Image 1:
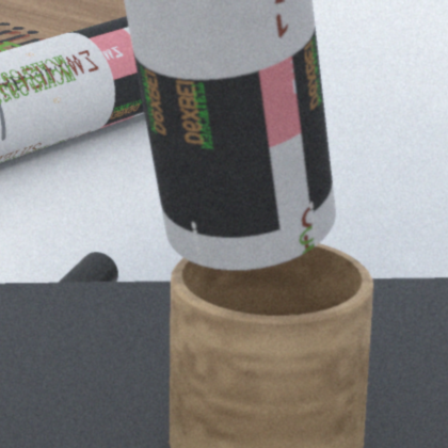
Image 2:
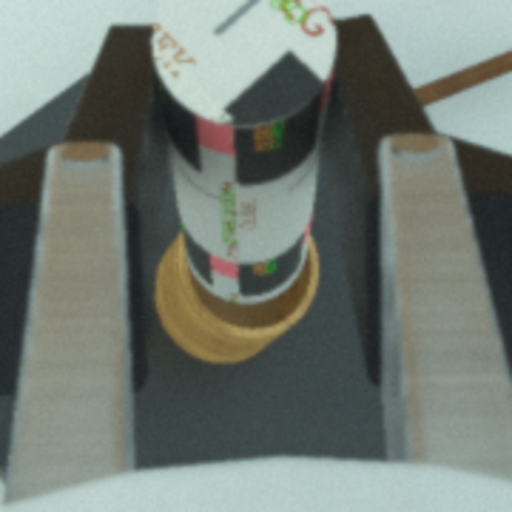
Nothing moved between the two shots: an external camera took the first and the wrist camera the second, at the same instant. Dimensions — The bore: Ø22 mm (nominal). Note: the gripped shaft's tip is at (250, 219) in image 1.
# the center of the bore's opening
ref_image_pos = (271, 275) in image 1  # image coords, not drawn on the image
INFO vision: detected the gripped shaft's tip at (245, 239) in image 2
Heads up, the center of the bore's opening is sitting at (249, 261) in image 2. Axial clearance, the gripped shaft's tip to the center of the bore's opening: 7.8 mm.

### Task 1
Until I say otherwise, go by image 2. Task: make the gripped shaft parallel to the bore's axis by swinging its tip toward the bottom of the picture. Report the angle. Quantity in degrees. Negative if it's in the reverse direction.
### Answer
0

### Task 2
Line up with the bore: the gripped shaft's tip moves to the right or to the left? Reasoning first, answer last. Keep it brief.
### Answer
Tip at (245, 239), bore at (249, 261)
Gap along the axis ≈ 7.8 mm
Pushed straight in, it lands at (235, 251)
Its miss has a component of 14.2 px to the left
Scale that way ≈ 5.68 px/mm
Offset = 14.2 / 5.68 = 2.5 mm
Answer: Right

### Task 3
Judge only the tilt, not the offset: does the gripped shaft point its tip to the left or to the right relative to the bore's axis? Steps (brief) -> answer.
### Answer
Tip at (245, 239)
50 mm back along its center line: (244, 137)
If it were straight, that would be at (332, 142)
The difference has a component of 85.1 px to the left
At about 7.24 px/mm, that's 85.1 / 7.24 = 11.8 mm
Its back end leans asin(11.8 / 50) = 14° that way, so its tip points to the right
Answer: Right

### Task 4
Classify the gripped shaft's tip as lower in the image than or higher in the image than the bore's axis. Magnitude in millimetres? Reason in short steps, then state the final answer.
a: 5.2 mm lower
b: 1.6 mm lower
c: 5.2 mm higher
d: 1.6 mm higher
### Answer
Tip at (245, 239), bore at (249, 261)
Gap along the axis ≈ 7.8 mm
Pushed straight in, it lands at (235, 251)
Its miss has a component of 9.8 px toward the top of the picture
Scale that way ≈ 5.97 px/mm
Offset = 9.8 / 5.97 = 1.6 mm
Answer: d
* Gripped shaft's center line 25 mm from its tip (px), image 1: (223, 34)
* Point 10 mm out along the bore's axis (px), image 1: (274, 200)
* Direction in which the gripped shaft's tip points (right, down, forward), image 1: [0.16, 0.81, 0.56]
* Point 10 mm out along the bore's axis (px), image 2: (263, 246)
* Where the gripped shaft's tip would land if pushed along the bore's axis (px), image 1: (248, 279)

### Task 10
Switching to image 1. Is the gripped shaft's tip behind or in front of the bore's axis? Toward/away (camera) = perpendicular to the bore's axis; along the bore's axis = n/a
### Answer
In front
